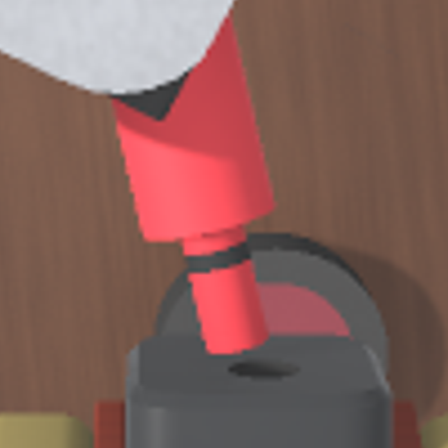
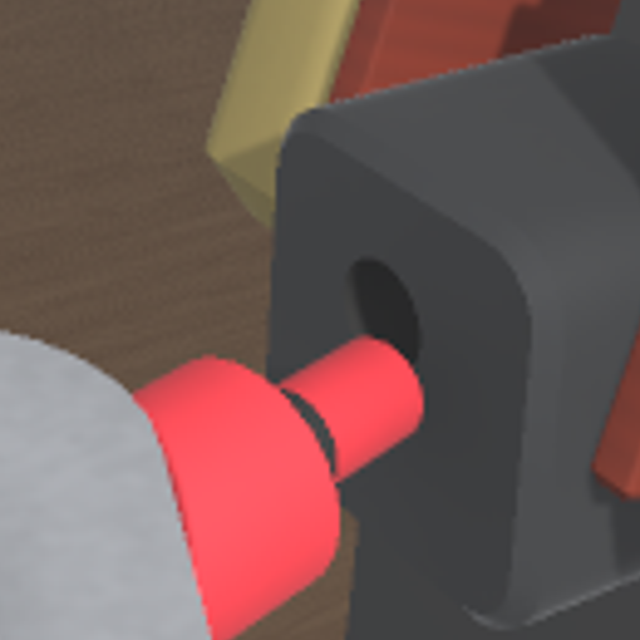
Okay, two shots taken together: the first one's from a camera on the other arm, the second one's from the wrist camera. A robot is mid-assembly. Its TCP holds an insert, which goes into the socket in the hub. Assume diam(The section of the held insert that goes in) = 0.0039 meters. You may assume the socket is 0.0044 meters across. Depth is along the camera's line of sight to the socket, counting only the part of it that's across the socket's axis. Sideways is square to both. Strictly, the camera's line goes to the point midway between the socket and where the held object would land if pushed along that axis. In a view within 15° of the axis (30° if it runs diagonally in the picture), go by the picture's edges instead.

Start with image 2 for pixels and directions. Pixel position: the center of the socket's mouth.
[380, 316]
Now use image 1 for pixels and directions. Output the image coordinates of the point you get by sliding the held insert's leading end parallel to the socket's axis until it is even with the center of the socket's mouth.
[238, 362]
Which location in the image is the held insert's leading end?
[238, 344]
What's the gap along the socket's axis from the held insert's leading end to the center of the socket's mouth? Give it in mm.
1.1 mm
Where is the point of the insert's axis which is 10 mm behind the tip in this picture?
[201, 186]
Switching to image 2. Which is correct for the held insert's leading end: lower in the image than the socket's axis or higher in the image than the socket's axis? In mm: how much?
2.4 mm lower
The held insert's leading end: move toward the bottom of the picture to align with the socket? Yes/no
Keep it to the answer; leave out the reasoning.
No
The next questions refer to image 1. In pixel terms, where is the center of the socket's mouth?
[264, 369]
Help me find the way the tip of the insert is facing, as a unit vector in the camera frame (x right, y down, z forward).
[0.23, 0.97, 0.05]
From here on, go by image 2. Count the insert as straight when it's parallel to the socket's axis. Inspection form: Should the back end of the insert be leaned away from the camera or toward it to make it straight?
The back end should be leaned 10° away from the camera.
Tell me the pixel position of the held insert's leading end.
[381, 386]
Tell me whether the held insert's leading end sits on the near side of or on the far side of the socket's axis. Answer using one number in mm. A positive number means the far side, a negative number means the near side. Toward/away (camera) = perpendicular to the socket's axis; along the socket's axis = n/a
0.0
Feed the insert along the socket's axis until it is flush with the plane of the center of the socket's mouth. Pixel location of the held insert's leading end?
[404, 378]
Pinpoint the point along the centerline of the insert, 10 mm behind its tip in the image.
[202, 498]
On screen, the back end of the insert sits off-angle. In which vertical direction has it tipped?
Down
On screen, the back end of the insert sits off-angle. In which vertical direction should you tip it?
Up
